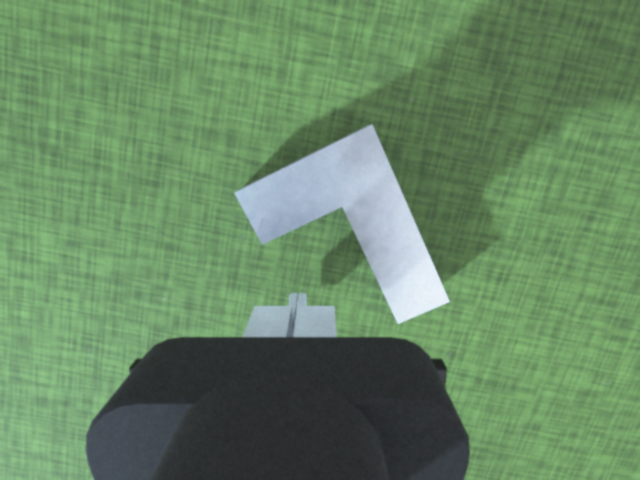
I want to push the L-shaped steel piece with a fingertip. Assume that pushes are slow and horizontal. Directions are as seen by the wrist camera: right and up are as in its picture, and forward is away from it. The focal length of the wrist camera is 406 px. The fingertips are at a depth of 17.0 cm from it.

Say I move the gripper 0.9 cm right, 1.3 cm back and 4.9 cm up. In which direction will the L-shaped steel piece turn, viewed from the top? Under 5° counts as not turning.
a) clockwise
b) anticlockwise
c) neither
a

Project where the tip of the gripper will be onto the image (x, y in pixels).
[319, 185]

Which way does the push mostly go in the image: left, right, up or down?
up

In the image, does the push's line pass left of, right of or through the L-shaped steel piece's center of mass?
Left of it
